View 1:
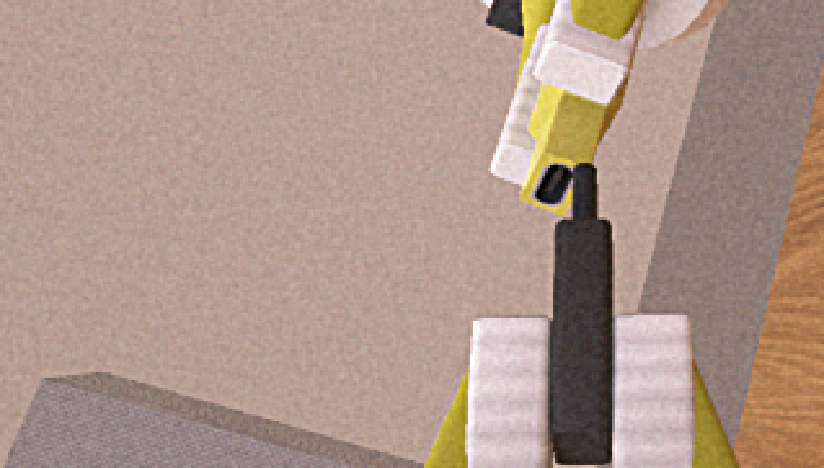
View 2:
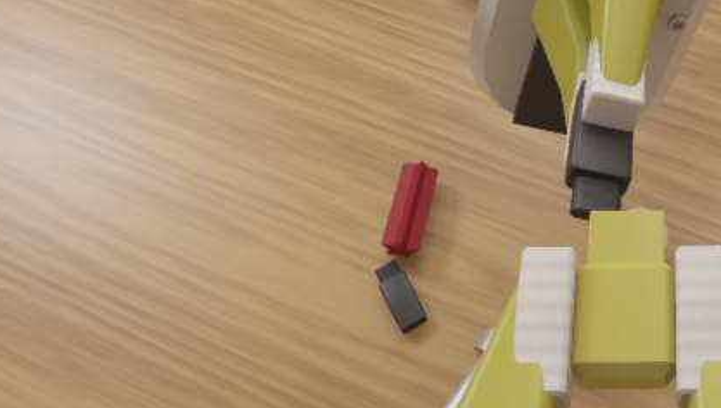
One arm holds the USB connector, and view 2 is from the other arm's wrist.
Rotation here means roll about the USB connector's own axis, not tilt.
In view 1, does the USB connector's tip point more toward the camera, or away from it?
away
